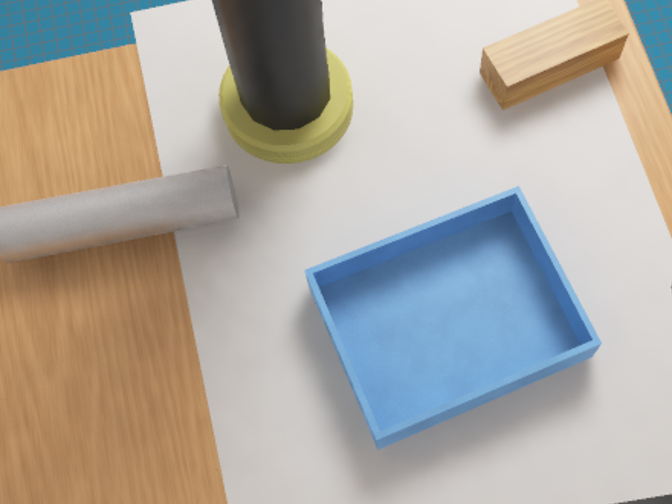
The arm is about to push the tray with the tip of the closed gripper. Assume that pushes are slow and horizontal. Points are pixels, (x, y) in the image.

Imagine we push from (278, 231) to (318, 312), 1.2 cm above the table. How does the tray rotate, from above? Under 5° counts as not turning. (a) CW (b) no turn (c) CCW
c

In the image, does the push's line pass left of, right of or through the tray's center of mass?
Left of it

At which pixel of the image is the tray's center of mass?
(449, 317)

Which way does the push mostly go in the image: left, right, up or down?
down
